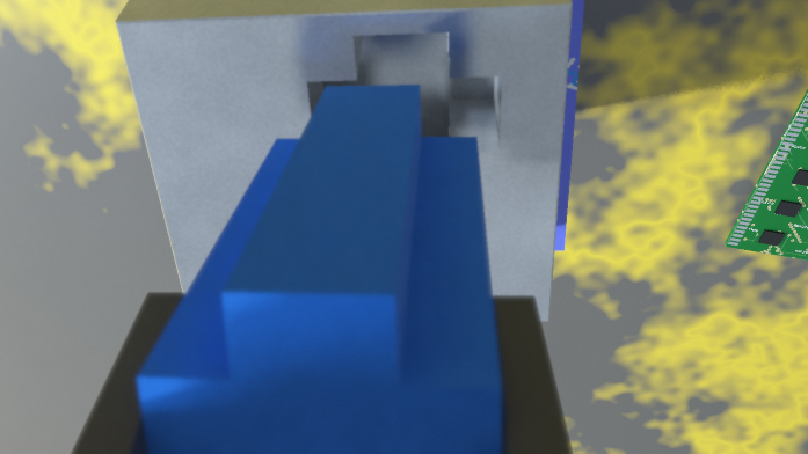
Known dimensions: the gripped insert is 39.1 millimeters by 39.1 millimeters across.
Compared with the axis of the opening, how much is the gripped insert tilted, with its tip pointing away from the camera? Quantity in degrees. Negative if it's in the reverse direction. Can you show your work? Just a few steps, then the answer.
Tip at [376, 180]
50 mm back along its center line: [349, 306]
If it were straight, that would be at [359, 383]
The difference has a component of 65.7 px nearer to the camera
At about 4.62 px/mm, that's 65.7 / 4.62 = 14.2 mm
Its back end leans asin(14.2 / 50) = 16° that way, so its tip points further from the camera
So: 16
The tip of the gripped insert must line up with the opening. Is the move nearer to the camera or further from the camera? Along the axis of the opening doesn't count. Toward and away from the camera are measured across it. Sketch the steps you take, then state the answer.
Tip at [376, 180], opening at [404, 117]
Gap along the axis ≈ 18.3 mm
Pushed straight in, it lands at [381, 128]
Its miss has a component of 12.4 px further from the camera
Scale that way ≈ 3.86 px/mm
Offset = 12.4 / 3.86 = 3.2 mm
So: nearer
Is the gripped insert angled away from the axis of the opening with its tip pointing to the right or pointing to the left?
right
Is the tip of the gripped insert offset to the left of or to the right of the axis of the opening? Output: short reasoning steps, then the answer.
Tip at [376, 180], opening at [404, 117]
Gap along the axis ≈ 18.3 mm
Pushed straight in, it lands at [381, 128]
Its miss has a component of 22.7 px to the left
Scale that way ≈ 4.69 px/mm
Offset = 22.7 / 4.69 = 4.8 mm
So: left
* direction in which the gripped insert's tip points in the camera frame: [0.15, -0.30, 0.94]
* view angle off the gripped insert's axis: 22 degrees
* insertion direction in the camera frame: [0.11, -0.56, 0.82]
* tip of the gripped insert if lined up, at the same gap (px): [402, 169]
